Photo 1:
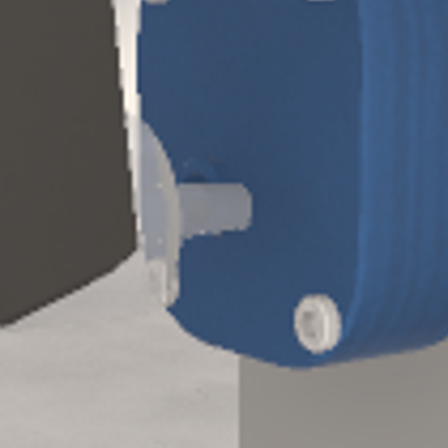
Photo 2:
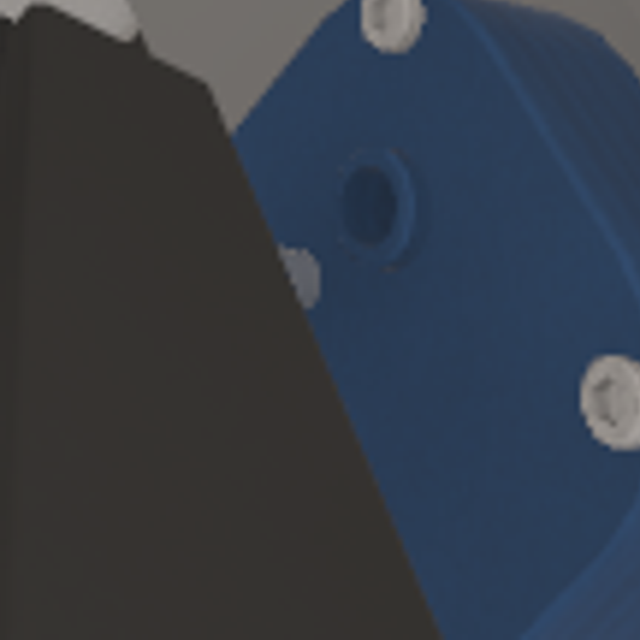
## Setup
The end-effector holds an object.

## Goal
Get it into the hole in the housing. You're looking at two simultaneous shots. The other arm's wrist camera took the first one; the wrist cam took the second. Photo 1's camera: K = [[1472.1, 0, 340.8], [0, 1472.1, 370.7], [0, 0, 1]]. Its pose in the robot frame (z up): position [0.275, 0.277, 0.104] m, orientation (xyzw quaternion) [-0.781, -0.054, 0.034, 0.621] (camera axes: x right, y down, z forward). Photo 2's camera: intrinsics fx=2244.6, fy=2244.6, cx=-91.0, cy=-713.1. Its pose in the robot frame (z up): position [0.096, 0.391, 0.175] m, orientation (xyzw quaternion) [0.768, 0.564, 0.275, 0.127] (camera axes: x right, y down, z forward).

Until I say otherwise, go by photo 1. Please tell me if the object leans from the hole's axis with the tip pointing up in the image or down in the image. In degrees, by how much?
0 deg
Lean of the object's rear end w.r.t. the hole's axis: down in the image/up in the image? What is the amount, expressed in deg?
0 deg
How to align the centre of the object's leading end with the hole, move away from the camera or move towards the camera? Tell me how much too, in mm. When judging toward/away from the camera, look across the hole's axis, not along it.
away, 8.0 mm
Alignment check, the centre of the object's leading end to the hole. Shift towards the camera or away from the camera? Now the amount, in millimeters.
away, 8.0 mm
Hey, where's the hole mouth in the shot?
(196, 199)
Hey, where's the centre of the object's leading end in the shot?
(240, 207)
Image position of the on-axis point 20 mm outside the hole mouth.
(8, 212)
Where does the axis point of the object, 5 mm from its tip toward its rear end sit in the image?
(195, 210)
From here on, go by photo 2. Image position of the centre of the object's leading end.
(301, 281)
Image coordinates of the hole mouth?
(368, 205)
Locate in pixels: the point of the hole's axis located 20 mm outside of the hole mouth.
(148, 169)
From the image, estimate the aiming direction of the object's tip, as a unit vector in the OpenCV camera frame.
[0.82, 0.31, 0.47]
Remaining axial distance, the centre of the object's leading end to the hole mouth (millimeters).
0.3 mm
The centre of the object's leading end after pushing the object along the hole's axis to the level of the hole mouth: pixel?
(305, 282)
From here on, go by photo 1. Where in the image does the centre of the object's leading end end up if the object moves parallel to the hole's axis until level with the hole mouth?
(243, 206)
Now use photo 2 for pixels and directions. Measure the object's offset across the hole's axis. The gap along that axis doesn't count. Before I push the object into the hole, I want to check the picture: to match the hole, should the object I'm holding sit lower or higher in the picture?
higher
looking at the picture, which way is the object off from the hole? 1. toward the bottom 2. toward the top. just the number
1
